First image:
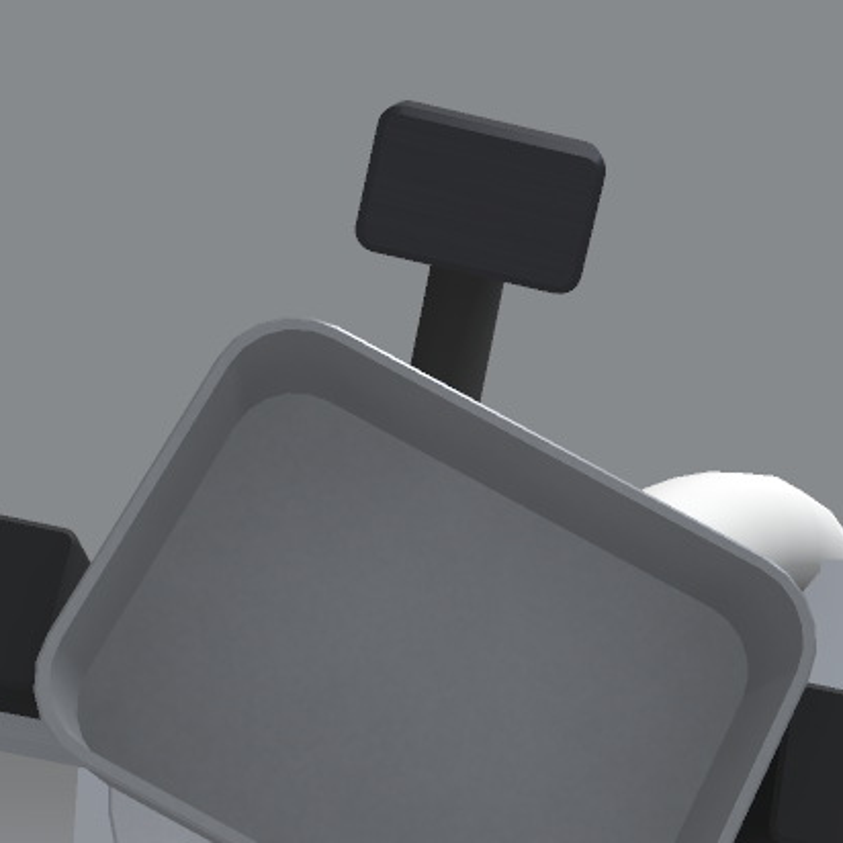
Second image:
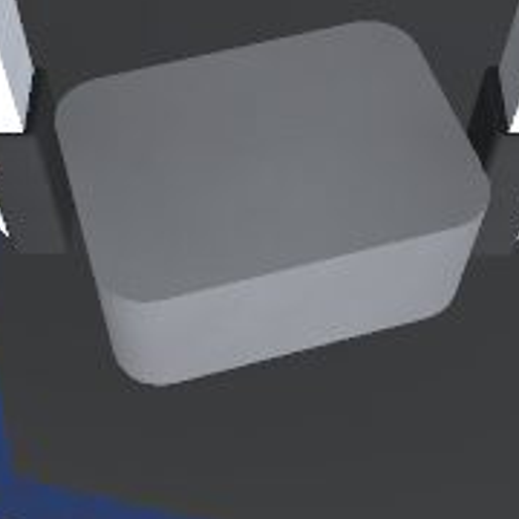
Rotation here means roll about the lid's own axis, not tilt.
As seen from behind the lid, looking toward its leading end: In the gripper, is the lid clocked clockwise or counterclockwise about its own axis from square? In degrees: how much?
Counterclockwise, 17°
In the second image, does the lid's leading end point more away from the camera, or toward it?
Away
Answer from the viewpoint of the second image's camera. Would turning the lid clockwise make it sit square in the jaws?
Yes
